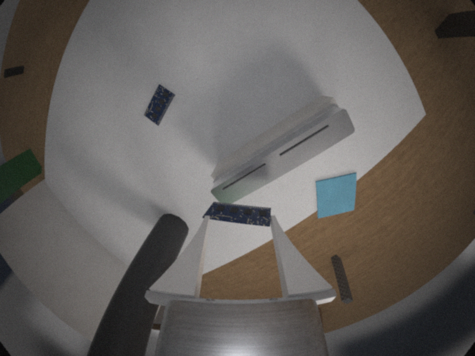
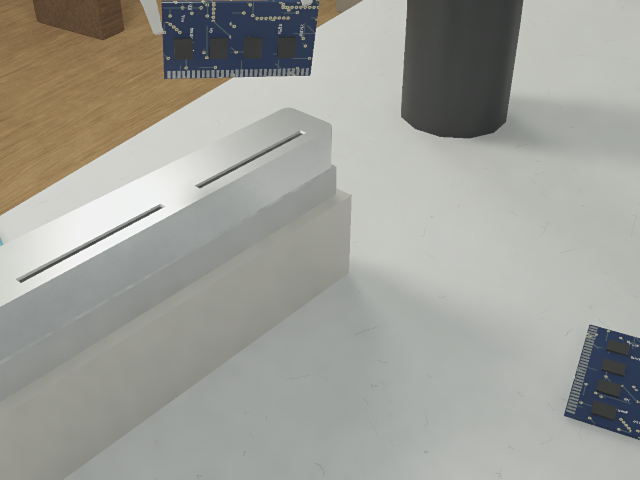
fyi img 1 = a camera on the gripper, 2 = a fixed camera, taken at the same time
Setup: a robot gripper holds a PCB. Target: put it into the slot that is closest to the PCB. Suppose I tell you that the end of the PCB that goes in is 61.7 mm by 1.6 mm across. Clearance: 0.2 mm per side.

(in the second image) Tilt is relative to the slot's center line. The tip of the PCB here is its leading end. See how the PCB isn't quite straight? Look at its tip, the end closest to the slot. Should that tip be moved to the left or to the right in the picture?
Right
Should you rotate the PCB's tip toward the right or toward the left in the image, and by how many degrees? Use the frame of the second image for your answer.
Toward the right, 5°
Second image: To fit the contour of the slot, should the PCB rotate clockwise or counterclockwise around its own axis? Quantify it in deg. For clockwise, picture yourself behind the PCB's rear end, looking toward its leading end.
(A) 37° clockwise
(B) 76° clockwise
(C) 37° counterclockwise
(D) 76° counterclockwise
C
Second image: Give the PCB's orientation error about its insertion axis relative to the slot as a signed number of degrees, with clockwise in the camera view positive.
37°
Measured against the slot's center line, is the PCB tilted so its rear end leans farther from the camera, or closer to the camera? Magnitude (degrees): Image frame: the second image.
11° closer
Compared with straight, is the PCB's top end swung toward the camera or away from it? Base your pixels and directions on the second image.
The top end is swung toward the camera.
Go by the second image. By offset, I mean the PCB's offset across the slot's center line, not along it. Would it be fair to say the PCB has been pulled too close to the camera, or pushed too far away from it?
pushed
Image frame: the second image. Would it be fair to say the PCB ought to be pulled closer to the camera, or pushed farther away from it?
pulled
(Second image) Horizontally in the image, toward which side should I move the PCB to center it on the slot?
The right.
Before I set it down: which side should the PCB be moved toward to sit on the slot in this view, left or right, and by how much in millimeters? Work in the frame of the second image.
Right, 4.3 millimeters
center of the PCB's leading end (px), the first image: [241, 205]
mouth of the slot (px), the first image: [242, 177]
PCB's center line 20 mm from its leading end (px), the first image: [238, 214]
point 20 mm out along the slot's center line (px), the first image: [240, 186]
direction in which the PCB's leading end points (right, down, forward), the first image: [0.19, -0.27, 0.95]
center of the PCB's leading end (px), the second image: [238, 76]
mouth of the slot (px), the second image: [253, 157]
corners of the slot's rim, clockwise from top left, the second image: [197, 185], [299, 131], [302, 133], [201, 186]
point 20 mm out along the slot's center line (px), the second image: [251, 115]
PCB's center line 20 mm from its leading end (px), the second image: [240, 35]
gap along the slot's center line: 29.7 mm
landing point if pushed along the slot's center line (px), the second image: [242, 139]
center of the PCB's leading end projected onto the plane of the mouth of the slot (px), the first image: [244, 190]
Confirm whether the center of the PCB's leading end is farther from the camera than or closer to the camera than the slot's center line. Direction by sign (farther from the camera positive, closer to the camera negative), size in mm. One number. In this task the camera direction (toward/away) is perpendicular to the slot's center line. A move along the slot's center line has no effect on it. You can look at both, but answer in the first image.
16.8
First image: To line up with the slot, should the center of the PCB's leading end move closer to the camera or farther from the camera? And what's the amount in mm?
16.8 mm closer
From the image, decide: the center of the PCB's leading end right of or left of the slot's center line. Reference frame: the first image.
right
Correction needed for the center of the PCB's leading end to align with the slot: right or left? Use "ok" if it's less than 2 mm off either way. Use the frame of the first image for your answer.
left
